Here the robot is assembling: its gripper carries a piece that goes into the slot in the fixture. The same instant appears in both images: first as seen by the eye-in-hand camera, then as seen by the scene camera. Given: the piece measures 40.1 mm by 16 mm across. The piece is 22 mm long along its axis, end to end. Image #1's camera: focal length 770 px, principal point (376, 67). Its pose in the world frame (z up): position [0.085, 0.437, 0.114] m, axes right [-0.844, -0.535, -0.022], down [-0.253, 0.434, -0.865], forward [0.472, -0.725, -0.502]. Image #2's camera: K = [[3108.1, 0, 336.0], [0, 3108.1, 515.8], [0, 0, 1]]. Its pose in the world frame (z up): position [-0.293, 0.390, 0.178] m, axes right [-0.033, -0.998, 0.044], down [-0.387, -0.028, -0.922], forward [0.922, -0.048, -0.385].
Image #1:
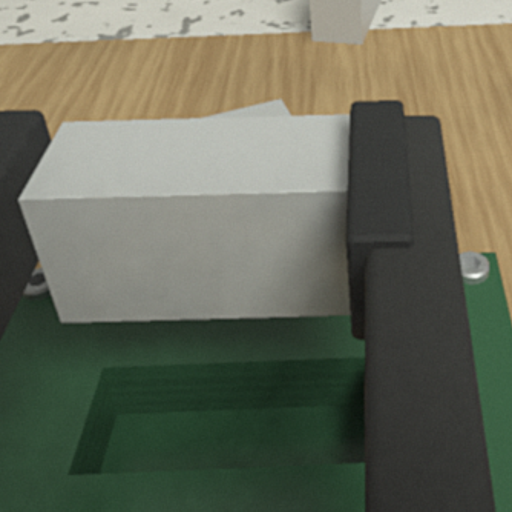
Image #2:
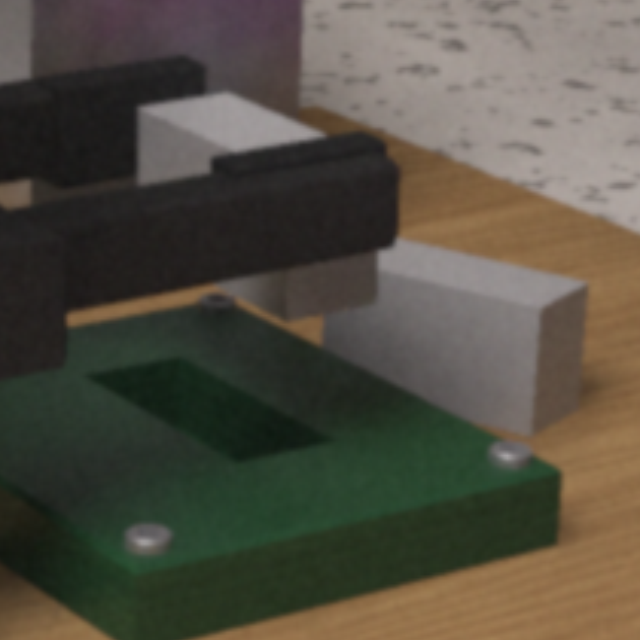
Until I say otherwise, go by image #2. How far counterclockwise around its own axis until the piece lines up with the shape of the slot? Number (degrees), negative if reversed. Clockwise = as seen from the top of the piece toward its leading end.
1
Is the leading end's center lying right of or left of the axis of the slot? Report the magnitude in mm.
right, 7 mm
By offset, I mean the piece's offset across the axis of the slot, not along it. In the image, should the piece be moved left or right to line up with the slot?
Left
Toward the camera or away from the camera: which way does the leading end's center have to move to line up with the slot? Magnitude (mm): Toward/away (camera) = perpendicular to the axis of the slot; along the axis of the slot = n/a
toward, 5 mm
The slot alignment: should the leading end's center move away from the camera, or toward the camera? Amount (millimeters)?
toward, 5 mm
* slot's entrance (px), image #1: (228, 412)
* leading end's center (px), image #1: (218, 274)
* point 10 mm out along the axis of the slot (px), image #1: (219, 366)
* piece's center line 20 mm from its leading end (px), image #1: (198, 165)
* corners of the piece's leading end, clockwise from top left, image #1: (96, 238), (357, 231), (356, 315), (61, 322)
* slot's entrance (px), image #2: (206, 407)
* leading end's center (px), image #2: (255, 274)
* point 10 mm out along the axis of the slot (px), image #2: (208, 344)
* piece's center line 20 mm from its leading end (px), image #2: (256, 145)
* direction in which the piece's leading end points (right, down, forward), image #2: [-0.02, 0.92, 0.40]
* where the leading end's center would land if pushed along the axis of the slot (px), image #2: (250, 397)
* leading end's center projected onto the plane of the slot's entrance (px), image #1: (234, 365)
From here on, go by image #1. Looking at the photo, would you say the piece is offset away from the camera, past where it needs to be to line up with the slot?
Yes
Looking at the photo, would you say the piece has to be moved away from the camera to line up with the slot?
No
